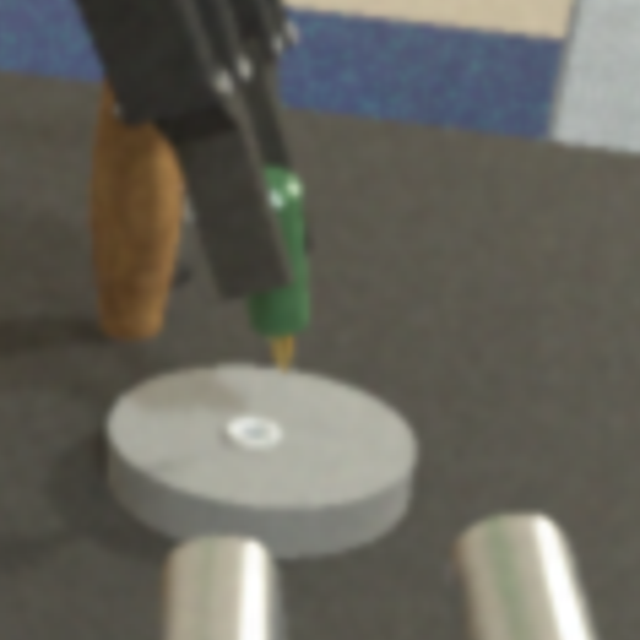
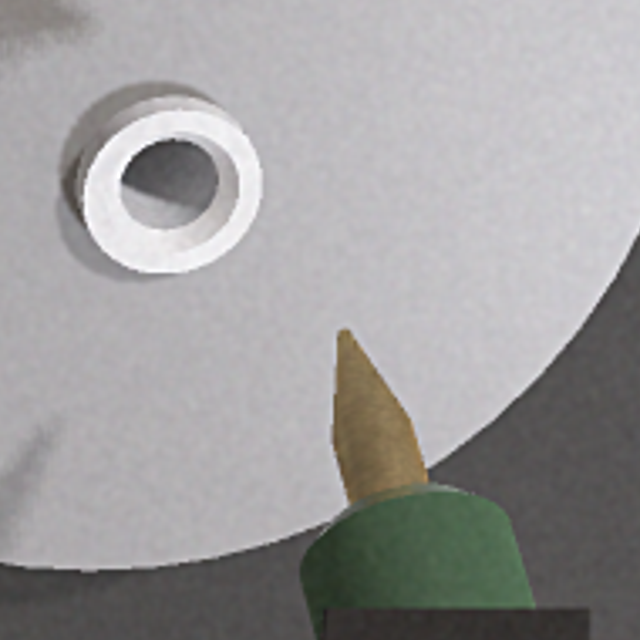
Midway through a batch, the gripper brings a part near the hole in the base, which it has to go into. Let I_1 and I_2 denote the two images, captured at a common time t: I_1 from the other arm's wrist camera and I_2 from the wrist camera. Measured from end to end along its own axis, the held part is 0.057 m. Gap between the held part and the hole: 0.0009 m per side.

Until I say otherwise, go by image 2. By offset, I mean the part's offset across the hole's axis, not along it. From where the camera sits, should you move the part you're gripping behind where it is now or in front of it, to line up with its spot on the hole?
In front
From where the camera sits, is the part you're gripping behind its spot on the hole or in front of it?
Behind
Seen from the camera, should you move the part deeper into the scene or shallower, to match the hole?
Shallower
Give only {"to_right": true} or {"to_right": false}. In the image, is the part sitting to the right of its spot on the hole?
{"to_right": true}
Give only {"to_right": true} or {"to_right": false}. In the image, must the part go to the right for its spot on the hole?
{"to_right": false}
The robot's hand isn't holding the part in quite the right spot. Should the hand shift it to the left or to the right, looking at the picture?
It should shift it to the left.
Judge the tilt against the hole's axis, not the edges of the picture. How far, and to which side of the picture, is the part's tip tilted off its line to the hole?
11° to the right
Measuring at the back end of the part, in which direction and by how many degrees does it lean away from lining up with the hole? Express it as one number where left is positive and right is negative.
+11°
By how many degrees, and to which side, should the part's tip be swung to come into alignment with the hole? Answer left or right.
11 degrees, left
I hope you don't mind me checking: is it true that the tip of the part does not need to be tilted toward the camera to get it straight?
Yes
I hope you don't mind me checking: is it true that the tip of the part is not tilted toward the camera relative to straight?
No
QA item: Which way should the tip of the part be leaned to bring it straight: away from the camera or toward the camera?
The tip should be leaned 17° away from the camera.
